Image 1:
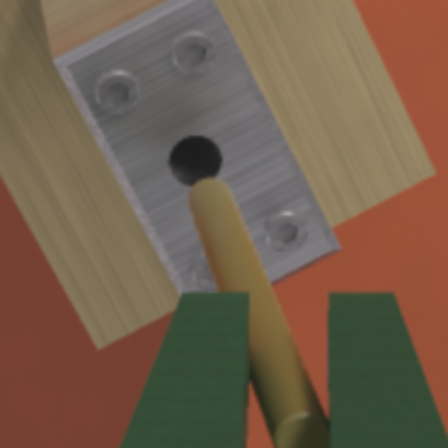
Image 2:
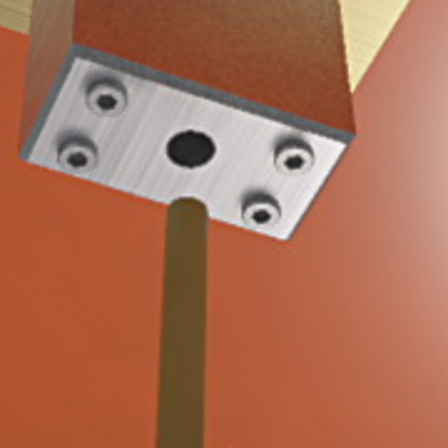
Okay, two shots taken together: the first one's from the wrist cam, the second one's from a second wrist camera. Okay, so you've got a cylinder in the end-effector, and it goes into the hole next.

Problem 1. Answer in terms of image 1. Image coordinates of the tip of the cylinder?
(209, 199)
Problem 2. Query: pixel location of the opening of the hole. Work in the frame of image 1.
(195, 161)
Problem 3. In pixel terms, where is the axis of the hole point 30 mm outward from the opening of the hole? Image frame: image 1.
(237, 268)
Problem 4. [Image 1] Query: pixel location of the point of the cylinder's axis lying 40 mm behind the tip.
(282, 386)
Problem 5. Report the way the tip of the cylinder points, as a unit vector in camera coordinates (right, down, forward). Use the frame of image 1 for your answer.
[-0.19, -0.25, 0.95]
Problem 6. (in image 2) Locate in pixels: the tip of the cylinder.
(187, 211)
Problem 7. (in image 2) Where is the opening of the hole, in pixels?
(190, 149)
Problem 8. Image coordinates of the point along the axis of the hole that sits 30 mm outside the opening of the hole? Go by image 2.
(194, 356)
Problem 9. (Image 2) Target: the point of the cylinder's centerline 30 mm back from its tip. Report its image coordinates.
(180, 433)
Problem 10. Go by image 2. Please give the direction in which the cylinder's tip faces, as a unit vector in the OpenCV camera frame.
[0.01, -0.66, 0.75]
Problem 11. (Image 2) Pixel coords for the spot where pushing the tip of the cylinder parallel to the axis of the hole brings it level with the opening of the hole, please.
(186, 147)
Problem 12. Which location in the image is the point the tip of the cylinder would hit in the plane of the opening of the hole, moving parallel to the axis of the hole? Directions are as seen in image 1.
(196, 166)
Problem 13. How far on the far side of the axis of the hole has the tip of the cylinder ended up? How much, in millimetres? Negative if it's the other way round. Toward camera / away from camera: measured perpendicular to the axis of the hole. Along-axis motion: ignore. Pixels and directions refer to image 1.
0.6
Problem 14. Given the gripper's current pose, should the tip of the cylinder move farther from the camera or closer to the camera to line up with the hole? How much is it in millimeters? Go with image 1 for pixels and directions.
closer, 0.6 mm
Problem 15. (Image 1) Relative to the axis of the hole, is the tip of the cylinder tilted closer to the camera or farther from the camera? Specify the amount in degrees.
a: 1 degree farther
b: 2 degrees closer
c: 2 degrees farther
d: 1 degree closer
b
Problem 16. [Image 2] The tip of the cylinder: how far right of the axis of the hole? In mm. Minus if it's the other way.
-0.5
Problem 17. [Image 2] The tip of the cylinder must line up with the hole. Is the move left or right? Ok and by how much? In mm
right, 0.5 mm
